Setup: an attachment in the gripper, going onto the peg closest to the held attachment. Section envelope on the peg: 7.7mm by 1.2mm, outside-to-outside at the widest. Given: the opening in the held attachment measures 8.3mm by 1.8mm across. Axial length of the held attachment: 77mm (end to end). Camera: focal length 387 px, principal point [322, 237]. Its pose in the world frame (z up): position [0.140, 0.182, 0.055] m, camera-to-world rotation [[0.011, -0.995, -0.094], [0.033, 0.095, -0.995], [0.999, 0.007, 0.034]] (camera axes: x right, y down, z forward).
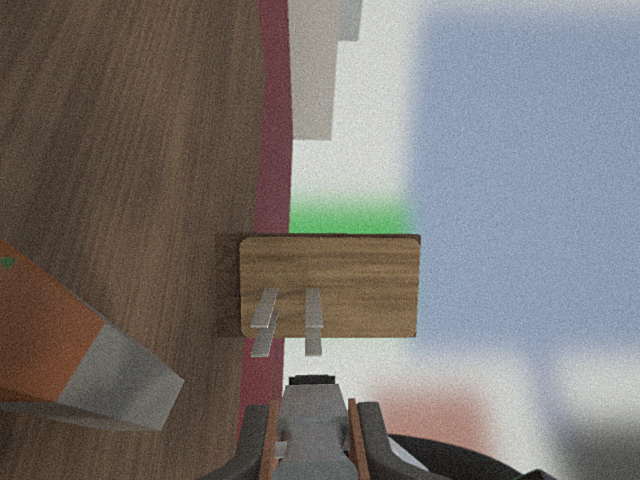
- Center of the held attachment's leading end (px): [311, 383]
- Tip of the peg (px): [313, 355]
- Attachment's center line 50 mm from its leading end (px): [313, 429]
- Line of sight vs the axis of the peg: 25 degrees
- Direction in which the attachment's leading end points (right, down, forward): [-0.03, 0.14, 0.99]
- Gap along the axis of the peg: 20.5 mm
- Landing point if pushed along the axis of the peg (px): [311, 359]
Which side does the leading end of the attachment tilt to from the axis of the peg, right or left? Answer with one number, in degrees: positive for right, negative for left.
0
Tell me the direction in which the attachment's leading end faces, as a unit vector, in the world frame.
[-0.23, -0.97, 0.00]
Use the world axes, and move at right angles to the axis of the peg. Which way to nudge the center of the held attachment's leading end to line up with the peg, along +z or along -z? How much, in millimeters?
+z, 0.9 mm
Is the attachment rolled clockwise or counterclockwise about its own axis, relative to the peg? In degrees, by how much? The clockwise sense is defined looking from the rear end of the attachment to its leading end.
Counterclockwise, 1 degree
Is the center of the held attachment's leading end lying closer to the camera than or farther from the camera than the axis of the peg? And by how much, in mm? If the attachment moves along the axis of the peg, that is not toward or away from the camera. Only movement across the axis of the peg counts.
Farther, 1.6 mm
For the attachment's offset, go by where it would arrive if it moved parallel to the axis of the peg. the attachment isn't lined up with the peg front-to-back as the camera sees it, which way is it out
back, away from the camera
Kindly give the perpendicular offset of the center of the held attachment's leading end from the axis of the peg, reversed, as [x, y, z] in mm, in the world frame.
[1.6, 0.1, 0.9]
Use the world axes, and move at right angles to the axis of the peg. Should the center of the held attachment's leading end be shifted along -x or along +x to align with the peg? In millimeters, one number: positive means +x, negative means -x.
+1.6
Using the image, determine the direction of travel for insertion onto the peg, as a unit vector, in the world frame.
[0.05, -1.00, 0.00]
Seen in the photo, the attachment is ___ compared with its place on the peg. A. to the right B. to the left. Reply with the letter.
B
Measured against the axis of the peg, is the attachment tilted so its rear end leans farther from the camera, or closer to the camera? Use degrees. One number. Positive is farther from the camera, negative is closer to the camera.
-16
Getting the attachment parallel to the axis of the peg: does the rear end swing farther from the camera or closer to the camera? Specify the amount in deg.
Farther, 16 degrees
